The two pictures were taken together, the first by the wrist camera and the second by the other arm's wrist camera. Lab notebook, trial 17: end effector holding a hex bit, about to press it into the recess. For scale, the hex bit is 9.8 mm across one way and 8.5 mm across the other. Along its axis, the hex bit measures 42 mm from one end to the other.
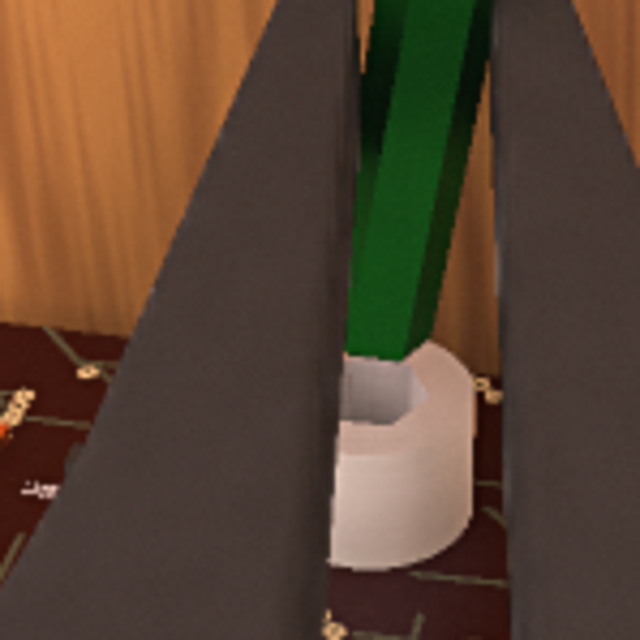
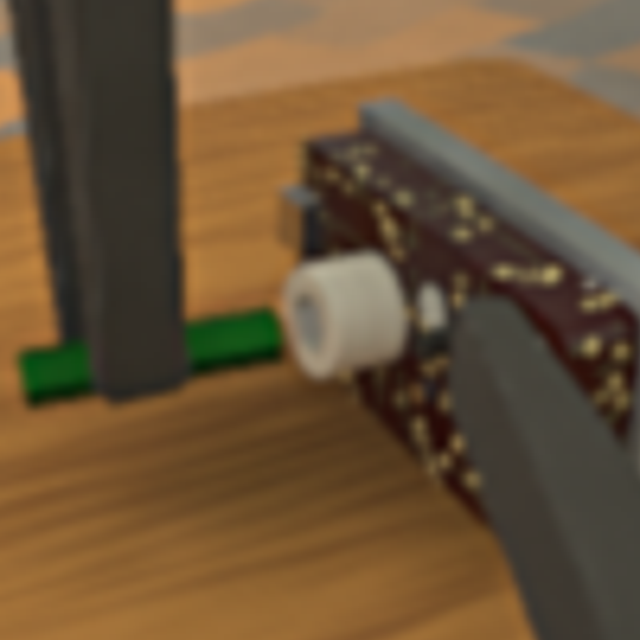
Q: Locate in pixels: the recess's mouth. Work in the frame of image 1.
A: (369, 391)

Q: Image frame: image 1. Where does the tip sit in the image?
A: (374, 335)

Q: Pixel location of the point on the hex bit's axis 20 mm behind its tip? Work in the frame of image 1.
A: (412, 131)

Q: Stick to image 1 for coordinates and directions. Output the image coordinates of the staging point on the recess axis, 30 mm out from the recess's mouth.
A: (362, 86)

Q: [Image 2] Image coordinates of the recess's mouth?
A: (309, 322)

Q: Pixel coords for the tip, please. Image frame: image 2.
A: (278, 333)

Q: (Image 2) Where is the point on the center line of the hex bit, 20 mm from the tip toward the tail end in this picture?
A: (157, 355)

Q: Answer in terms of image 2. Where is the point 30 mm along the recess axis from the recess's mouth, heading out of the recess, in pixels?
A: (135, 360)

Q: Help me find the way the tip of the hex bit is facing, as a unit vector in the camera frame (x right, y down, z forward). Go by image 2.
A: [0.97, -0.17, 0.14]

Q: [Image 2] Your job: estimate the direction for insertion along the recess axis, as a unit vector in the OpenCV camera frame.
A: [0.93, -0.20, 0.31]

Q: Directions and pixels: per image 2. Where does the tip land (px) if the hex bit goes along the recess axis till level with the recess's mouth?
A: (308, 326)

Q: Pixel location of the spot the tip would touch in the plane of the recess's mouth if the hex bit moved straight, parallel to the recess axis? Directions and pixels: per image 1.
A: (375, 385)

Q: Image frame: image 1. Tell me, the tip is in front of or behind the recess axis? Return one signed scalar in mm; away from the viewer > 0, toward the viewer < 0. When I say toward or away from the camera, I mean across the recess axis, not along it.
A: +1

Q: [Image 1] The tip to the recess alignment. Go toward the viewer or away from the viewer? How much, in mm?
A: 1 mm toward

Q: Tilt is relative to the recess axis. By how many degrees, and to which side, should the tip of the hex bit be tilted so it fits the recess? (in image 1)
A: 10° to the right

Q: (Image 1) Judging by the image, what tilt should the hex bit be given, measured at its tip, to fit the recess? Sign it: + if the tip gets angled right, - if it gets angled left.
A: 10°

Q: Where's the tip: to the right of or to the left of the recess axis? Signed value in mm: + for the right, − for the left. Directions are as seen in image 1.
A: 0

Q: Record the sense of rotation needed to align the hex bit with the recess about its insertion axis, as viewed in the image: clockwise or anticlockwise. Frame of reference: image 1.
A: clockwise

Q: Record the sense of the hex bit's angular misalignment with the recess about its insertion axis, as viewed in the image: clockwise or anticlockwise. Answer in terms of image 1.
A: anticlockwise
